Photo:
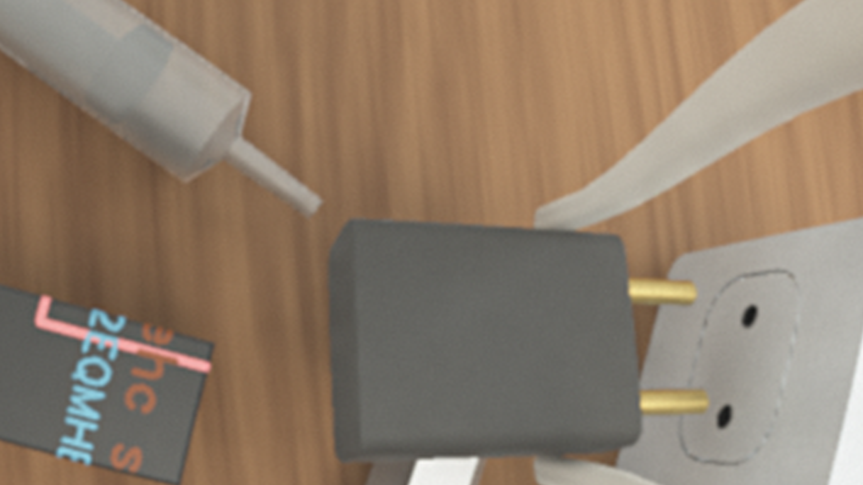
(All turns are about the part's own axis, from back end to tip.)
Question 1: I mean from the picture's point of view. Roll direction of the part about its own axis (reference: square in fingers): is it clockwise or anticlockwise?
Anticlockwise
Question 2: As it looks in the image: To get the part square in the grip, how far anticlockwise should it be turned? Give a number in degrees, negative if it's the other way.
-11
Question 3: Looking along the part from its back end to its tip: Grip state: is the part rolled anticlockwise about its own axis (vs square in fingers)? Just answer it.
Yes
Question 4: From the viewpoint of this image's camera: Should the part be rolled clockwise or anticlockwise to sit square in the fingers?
Clockwise
